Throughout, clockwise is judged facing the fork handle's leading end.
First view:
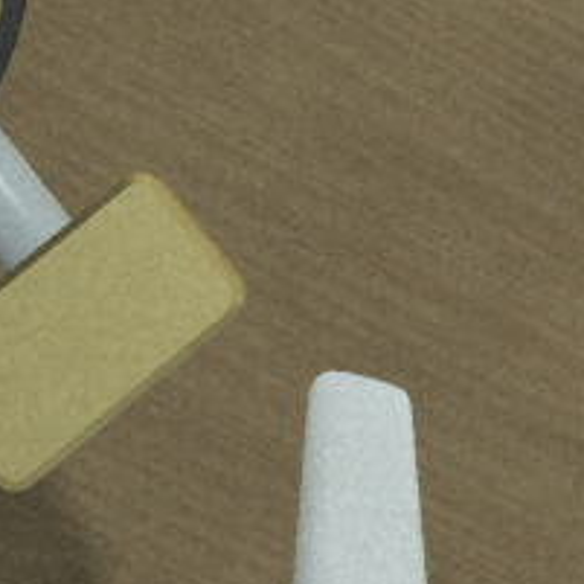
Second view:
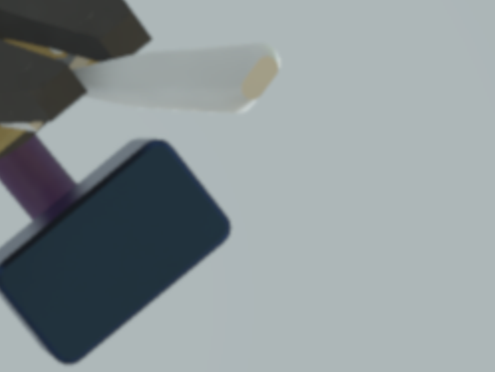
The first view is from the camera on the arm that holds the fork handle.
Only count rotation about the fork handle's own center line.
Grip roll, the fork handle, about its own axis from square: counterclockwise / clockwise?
Counterclockwise
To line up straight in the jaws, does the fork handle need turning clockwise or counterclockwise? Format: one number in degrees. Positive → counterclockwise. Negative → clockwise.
-14.5
